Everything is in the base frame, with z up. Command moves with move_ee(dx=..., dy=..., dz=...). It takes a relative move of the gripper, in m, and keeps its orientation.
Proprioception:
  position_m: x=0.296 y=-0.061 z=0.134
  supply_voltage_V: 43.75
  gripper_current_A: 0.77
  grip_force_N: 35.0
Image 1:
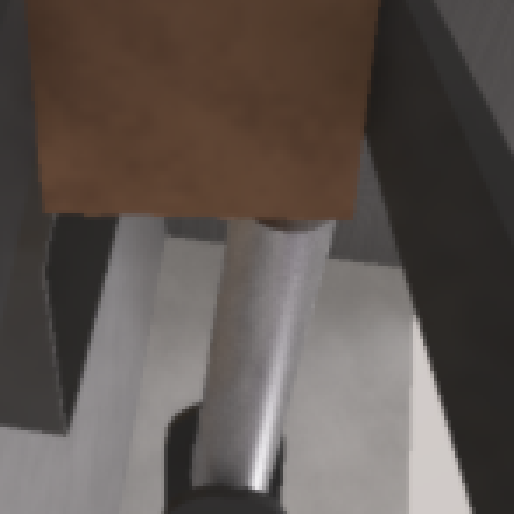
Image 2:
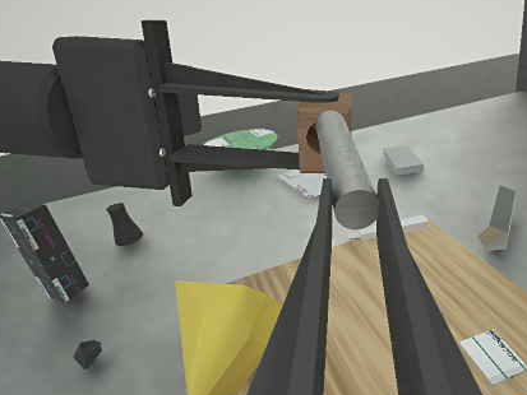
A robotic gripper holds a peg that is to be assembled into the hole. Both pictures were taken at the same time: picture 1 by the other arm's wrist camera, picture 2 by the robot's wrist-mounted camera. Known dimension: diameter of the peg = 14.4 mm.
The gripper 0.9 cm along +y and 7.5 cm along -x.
move_ee(dx=-0.075, dy=0.009, dz=0.000)
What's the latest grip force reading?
35.0 N
